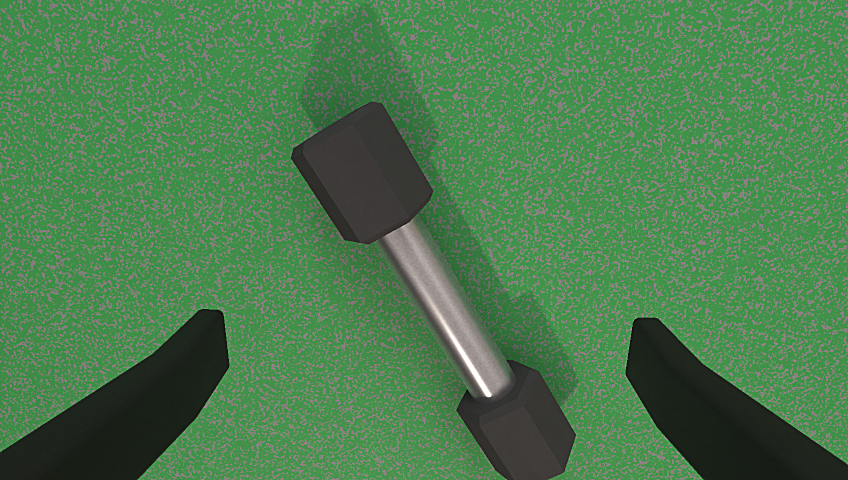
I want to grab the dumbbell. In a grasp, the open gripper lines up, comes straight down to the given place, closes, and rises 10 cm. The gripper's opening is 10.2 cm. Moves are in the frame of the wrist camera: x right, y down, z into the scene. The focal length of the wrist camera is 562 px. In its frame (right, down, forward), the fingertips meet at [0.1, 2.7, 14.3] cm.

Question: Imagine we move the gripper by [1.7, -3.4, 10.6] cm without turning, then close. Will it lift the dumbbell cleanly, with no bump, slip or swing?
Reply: No

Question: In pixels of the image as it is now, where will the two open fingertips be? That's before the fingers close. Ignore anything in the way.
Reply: [348, 222] and [578, 226]

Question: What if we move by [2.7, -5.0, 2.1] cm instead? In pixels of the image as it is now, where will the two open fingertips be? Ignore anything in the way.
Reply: [344, 157] and [696, 162]

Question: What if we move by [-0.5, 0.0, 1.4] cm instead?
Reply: [225, 331] and [590, 338]
